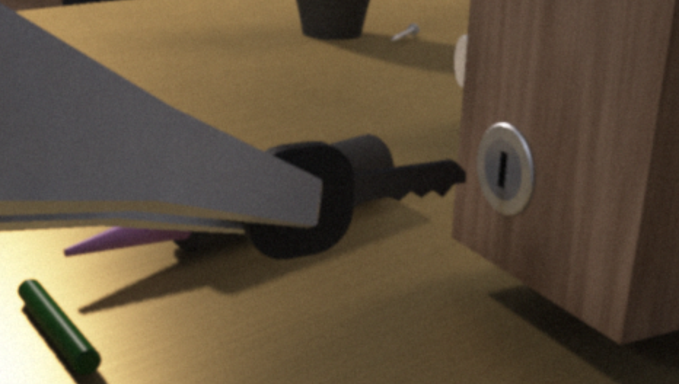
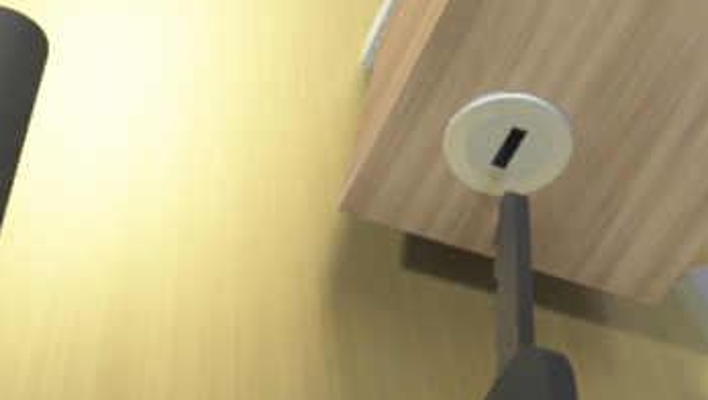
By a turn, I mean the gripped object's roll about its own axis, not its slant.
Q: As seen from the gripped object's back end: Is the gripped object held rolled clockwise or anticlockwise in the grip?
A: Clockwise
